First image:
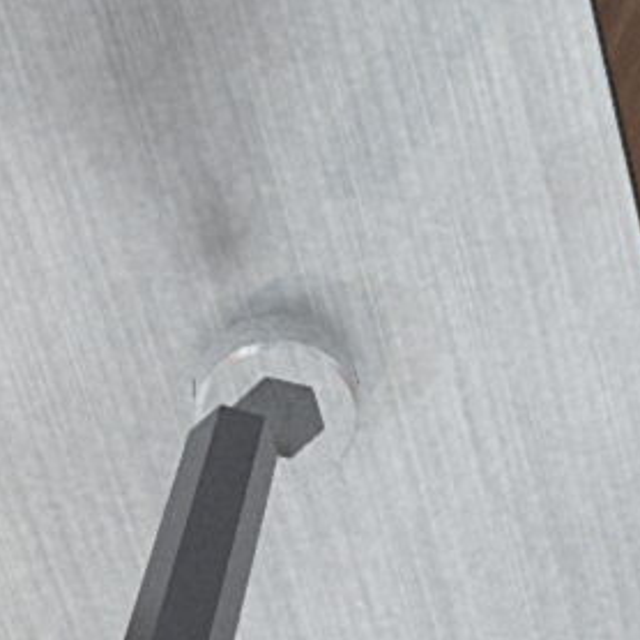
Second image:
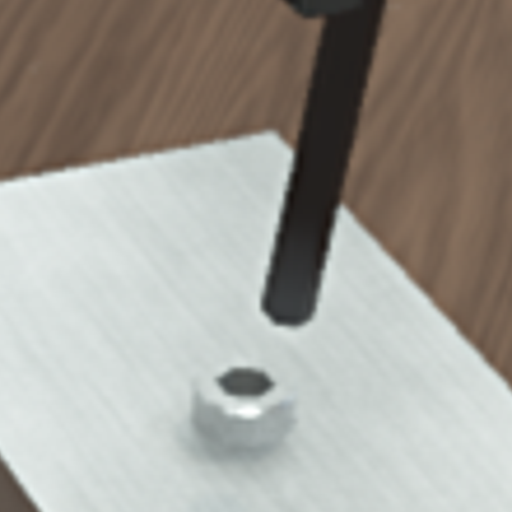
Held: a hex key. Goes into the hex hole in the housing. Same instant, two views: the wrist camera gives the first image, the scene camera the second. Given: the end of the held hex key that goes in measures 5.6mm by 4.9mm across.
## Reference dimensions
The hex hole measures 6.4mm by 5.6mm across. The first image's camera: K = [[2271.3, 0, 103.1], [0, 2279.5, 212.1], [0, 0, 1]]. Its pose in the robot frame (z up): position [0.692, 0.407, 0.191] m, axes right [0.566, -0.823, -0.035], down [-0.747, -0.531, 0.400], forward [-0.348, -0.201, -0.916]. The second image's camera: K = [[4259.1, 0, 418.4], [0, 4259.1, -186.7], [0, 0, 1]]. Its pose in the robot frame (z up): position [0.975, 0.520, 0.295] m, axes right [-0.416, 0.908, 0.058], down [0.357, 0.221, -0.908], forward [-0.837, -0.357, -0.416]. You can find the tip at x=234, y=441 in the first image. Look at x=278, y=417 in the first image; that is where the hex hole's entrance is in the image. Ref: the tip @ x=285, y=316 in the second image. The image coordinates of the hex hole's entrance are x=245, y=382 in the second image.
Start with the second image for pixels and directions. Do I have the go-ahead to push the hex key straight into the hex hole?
No. Tilt the hex key's rear end 9° left, pivoting on its tip. Shift the hex key 3.8 mm left and 3.4 mm to the far side. Then slide it straight in.
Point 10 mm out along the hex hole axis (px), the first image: x=283, y=496
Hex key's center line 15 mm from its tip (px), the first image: x=197, y=575
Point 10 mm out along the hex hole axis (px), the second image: x=249, y=299
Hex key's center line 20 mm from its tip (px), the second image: x=324, y=143
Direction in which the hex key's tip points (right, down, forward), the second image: [-0.21, 0.90, 0.38]
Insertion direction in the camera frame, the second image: [-0.06, 0.91, 0.42]
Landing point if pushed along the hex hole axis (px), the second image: x=281, y=402
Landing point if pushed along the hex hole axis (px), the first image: x=231, y=363
